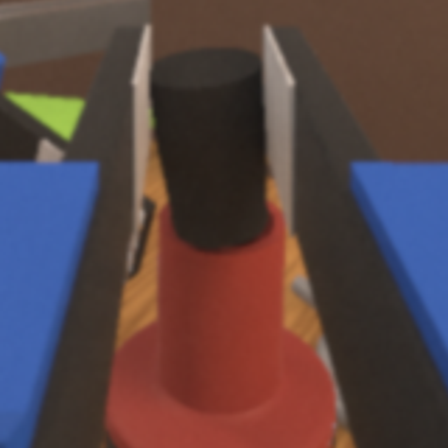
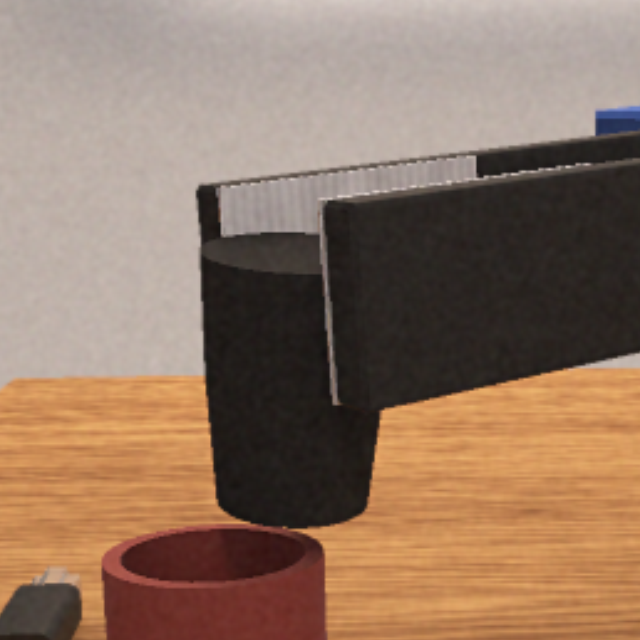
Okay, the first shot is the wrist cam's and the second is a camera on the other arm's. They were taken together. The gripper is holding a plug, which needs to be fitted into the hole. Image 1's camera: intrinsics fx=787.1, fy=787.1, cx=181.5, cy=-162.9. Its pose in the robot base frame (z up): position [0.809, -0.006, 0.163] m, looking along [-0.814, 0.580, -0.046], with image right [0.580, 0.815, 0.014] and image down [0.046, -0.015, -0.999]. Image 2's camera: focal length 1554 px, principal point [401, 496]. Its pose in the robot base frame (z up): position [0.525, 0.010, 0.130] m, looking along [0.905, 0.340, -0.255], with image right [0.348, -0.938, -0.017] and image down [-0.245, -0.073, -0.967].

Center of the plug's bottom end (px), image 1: [220, 221]
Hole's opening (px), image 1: [221, 218]
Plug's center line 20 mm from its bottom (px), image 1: [209, 120]
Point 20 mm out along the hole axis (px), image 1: [223, 123]
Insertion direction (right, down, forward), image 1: [-0.01, 1.00, 0.05]
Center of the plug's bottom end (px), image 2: [292, 500]
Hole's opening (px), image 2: [213, 554]
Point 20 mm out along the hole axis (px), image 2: [205, 390]
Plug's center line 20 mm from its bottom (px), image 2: [296, 342]
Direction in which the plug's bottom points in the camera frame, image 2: [-0.05, 0.93, 0.35]
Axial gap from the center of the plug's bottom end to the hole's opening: 5.1 mm
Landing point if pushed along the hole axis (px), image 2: [294, 540]
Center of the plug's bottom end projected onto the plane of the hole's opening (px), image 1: [220, 247]
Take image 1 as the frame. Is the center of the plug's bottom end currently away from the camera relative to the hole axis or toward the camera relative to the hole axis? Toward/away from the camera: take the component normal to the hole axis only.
Toward
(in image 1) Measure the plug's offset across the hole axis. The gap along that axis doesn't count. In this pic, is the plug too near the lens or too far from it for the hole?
Too near
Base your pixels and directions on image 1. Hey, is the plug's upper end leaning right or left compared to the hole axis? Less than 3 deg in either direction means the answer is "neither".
Left
